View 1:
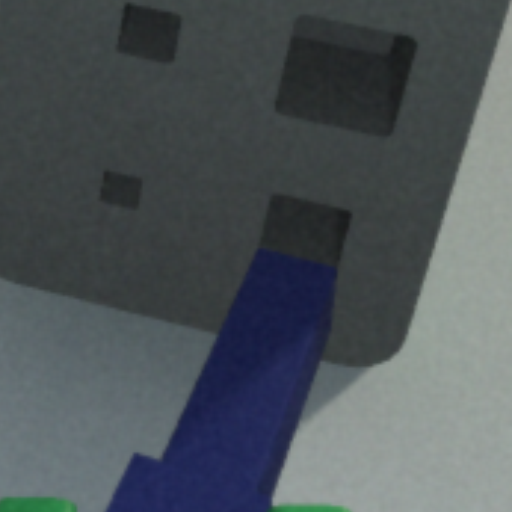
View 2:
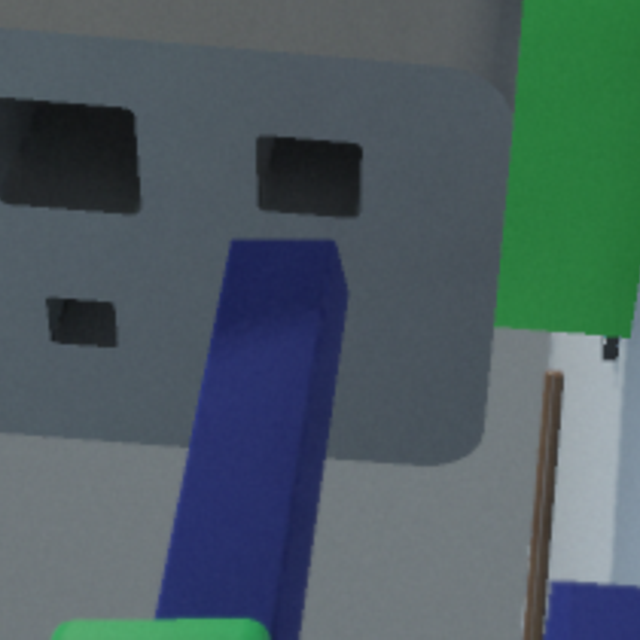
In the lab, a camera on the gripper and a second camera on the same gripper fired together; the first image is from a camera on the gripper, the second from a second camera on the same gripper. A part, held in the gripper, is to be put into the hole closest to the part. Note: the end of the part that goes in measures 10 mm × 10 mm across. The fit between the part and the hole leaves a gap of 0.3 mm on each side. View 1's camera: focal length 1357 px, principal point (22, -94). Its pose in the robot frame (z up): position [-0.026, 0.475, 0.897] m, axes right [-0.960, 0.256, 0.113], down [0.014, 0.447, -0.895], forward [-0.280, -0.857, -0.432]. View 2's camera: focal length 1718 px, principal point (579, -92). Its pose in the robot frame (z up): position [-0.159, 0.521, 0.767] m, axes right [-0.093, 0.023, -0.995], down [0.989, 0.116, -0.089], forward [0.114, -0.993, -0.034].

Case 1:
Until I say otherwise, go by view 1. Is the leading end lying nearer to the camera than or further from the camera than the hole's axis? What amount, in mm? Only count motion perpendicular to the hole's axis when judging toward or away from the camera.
0 mm
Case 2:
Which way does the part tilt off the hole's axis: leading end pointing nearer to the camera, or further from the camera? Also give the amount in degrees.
Further, 1°
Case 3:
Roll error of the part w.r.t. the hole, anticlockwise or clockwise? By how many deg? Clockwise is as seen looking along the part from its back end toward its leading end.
Anticlockwise, 7°
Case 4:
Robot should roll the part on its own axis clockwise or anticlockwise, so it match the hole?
clockwise
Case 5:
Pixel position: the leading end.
(293, 290)
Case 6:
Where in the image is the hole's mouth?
(304, 233)
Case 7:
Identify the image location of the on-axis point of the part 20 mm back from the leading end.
(250, 398)
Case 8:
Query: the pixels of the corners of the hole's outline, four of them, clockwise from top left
(271, 192), (353, 211), (335, 274), (256, 255)
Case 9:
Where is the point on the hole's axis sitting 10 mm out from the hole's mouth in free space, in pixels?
(300, 283)
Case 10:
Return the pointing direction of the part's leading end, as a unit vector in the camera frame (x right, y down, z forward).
[0.41, -0.36, 0.84]
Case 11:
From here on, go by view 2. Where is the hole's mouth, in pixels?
(309, 177)
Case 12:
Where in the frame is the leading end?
(290, 268)
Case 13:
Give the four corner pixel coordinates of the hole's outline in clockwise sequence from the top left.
(255, 134), (362, 143), (360, 219), (257, 210)
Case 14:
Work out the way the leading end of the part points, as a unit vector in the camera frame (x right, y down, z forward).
[0.03, -0.72, 0.70]
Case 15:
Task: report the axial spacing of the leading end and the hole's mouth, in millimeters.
12 mm
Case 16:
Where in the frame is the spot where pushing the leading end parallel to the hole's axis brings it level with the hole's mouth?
(309, 182)
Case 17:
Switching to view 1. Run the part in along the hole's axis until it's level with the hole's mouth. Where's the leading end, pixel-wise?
(298, 232)
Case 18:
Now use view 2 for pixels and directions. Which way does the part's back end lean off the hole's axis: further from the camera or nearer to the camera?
Further
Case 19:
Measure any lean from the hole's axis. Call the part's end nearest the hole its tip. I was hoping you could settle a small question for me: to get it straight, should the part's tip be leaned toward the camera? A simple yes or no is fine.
No
